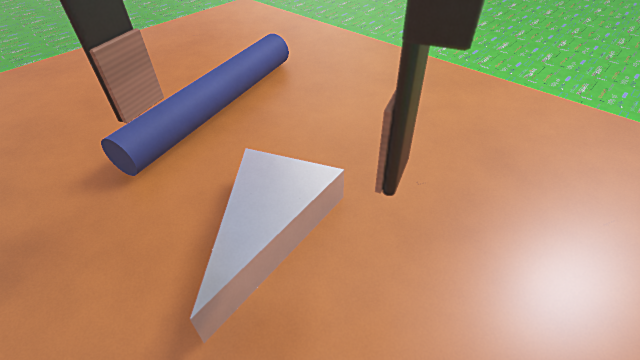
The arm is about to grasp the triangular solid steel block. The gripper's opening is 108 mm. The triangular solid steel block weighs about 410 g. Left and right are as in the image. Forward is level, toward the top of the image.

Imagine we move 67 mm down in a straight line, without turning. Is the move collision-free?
No
